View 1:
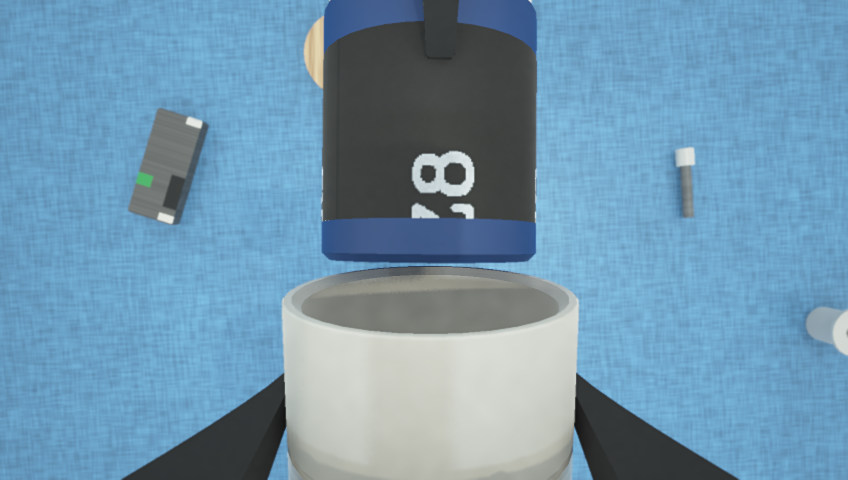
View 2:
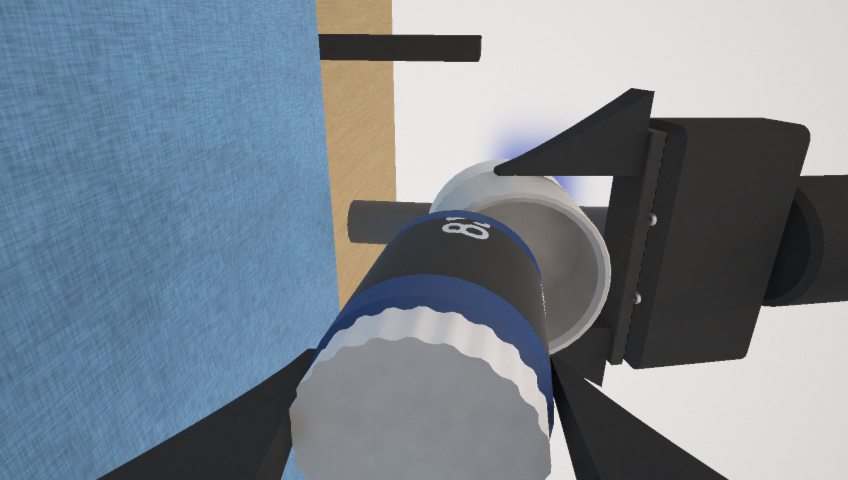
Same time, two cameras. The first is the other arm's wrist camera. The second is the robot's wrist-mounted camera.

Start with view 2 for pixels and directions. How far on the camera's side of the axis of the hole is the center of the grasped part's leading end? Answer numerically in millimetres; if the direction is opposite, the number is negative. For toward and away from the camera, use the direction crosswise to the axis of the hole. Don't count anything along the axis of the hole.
4.2

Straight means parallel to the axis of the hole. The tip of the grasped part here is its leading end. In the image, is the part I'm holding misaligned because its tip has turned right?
Yes

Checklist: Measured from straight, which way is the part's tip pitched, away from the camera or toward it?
The tip is pitched 2° away from the camera.

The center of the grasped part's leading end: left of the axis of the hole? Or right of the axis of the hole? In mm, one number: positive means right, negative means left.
-20.0

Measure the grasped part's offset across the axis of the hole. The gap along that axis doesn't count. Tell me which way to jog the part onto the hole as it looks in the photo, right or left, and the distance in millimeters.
Right, 20.0 millimeters
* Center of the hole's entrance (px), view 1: [430, 291]
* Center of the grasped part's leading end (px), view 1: [428, 259]
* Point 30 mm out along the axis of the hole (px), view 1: [430, 161]
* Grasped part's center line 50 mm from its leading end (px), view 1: [429, 77]
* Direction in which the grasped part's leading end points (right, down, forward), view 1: [-0.01, 1.00, -0.01]
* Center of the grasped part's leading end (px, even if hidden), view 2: [458, 287]
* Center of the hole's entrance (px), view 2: [515, 283]
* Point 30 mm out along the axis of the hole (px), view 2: [529, 327]
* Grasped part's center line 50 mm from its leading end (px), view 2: [435, 372]
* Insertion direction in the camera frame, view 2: [0.02, -0.36, 0.93]
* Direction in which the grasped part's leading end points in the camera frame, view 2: [0.17, -0.35, 0.92]
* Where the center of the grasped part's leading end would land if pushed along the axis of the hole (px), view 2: [457, 282]
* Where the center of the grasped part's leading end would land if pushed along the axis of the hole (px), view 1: [428, 274]

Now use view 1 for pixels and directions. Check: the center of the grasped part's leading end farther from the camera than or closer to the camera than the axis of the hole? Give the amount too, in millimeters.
Farther, 20.4 mm

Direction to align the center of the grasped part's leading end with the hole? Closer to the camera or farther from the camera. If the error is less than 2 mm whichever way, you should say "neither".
Closer
